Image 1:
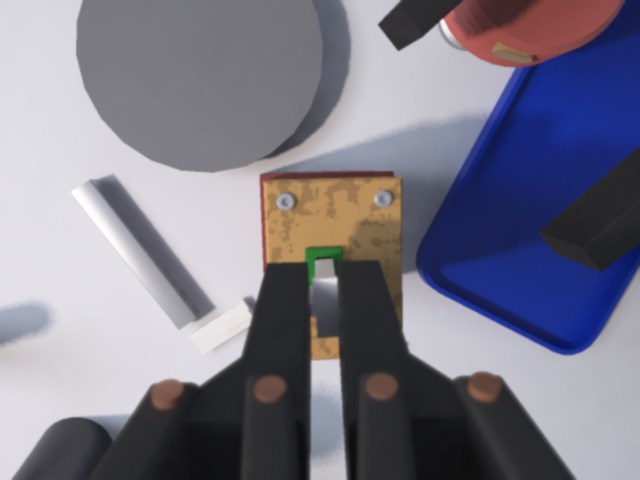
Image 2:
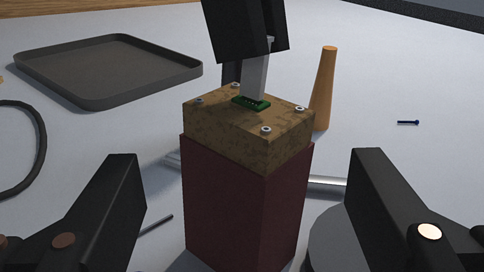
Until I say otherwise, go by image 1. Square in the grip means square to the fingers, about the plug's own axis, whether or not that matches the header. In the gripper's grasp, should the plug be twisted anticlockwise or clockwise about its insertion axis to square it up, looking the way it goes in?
Clockwise

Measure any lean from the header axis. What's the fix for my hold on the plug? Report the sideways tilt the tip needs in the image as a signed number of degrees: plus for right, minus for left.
-5°

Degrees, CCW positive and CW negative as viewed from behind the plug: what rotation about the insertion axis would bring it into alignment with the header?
-3°
